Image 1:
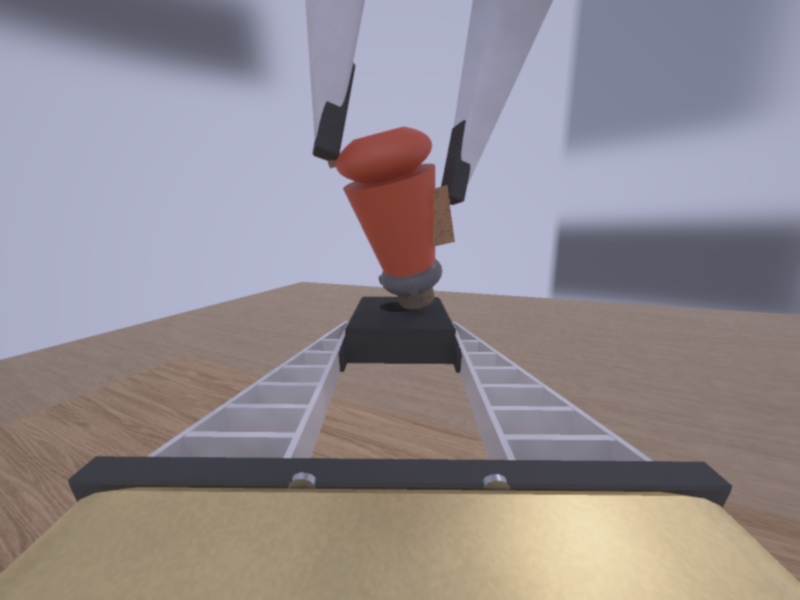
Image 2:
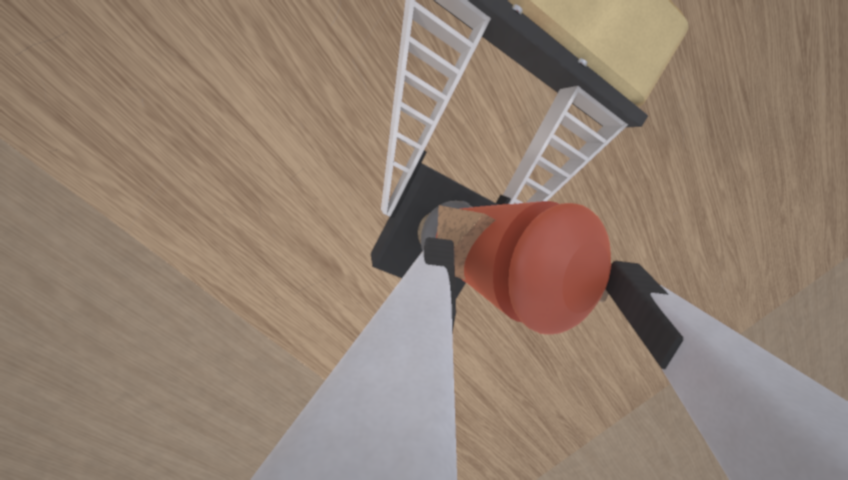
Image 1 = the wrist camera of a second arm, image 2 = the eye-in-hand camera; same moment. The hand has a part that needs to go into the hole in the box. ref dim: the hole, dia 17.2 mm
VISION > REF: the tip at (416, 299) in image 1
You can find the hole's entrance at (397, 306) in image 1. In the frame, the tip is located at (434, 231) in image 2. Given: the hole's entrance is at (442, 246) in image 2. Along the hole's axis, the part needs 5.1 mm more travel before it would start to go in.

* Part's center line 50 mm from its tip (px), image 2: (532, 261)
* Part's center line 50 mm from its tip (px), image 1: (390, 183)
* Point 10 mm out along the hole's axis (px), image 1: (397, 285)
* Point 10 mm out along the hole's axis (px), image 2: (448, 256)
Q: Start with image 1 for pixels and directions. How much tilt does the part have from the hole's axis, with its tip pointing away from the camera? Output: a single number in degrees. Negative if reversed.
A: 17
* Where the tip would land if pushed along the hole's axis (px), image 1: (416, 310)
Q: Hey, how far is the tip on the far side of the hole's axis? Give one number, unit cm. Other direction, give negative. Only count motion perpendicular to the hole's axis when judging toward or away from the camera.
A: -0.55
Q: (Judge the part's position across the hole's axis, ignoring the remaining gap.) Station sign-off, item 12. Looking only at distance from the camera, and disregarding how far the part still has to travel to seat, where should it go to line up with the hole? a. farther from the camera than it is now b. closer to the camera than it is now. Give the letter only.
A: a
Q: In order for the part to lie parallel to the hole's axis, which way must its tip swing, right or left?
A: Left
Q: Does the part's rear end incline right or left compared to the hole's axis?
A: Left
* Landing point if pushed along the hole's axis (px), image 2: (431, 227)
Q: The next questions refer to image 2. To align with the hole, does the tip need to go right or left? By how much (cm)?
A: Right, 0.48 cm
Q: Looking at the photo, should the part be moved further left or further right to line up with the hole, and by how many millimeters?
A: Further right, 4.8 mm
